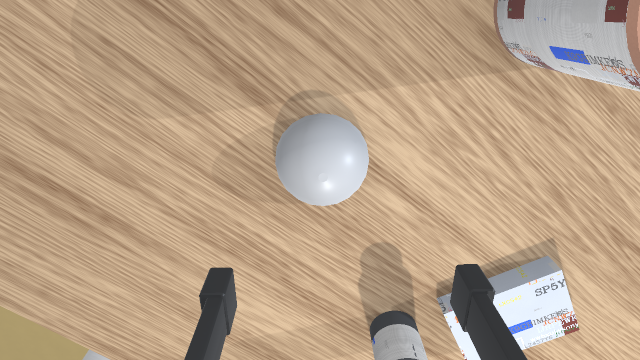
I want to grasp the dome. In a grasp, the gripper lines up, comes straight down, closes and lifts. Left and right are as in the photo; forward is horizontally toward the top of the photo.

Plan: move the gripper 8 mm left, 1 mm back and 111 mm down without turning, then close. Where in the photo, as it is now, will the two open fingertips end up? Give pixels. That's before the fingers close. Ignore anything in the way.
(256, 173) and (381, 171)

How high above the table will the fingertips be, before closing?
20 mm

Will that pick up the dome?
No
